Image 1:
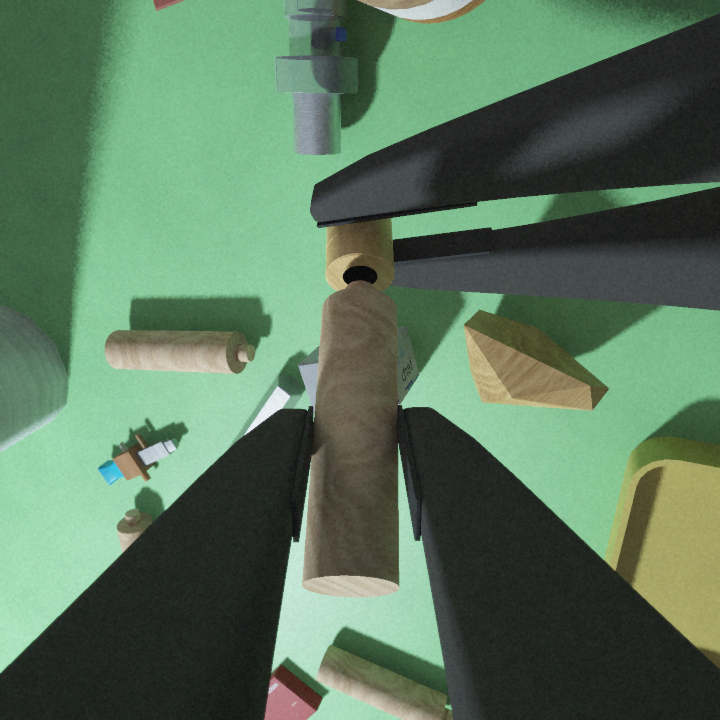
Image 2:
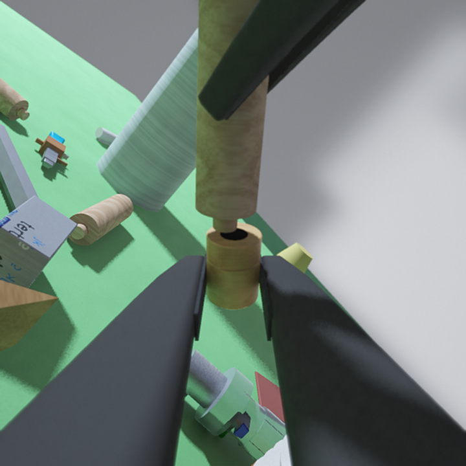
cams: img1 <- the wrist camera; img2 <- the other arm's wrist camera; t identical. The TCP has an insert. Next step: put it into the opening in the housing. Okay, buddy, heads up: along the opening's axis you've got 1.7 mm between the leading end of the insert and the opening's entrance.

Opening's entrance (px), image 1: (360, 276)
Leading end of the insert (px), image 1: (360, 289)
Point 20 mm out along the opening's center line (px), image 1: (361, 341)
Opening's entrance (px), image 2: (234, 233)
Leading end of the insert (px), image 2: (224, 227)
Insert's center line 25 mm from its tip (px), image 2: (228, 150)
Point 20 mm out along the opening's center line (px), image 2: (235, 174)
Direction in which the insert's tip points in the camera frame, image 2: [-0.06, 0.90, 0.44]
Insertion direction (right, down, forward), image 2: [-0.02, 0.89, 0.46]
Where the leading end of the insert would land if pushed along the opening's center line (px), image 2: (224, 232)
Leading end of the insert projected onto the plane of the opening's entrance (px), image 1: (360, 284)
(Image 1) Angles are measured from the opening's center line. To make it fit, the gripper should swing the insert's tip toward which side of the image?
Left
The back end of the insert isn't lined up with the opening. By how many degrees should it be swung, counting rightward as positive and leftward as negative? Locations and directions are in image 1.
+2°
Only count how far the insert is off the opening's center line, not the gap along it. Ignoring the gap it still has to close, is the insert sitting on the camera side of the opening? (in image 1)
No
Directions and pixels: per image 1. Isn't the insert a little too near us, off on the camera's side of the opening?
No
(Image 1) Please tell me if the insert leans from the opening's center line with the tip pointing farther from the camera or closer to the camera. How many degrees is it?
1 degree farther
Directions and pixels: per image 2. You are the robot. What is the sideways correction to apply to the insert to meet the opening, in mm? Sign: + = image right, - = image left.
+3.1 mm
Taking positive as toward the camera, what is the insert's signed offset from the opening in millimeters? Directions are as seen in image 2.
-1.1 mm
